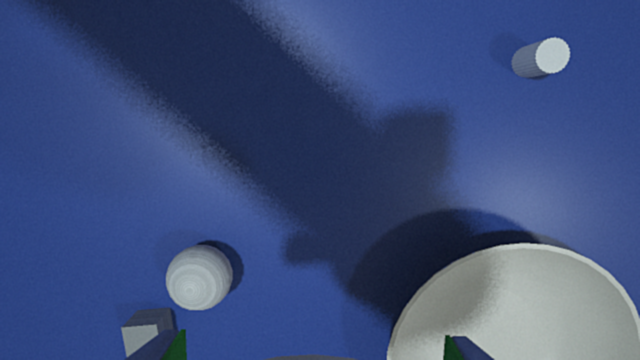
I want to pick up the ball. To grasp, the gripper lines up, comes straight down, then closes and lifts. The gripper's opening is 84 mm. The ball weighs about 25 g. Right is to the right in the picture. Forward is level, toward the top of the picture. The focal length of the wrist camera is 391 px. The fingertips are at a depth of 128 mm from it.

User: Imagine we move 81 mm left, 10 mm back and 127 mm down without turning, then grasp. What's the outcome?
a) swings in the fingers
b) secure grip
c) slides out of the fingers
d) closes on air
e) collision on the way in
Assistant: c

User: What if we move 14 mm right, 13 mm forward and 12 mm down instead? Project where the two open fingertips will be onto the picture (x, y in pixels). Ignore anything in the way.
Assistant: (236, 291) and (475, 296)

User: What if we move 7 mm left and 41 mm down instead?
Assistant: (202, 290) and (396, 294)

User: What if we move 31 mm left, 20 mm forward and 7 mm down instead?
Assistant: (97, 278) and (347, 284)
